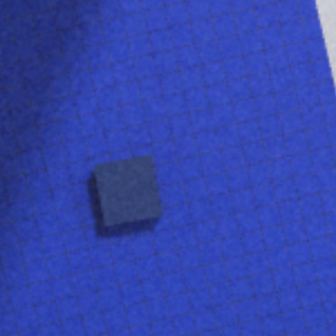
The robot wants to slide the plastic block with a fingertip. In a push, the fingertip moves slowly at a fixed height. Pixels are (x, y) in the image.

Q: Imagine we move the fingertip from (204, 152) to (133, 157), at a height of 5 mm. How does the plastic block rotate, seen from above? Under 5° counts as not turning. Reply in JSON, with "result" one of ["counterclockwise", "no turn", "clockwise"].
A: {"result": "counterclockwise"}
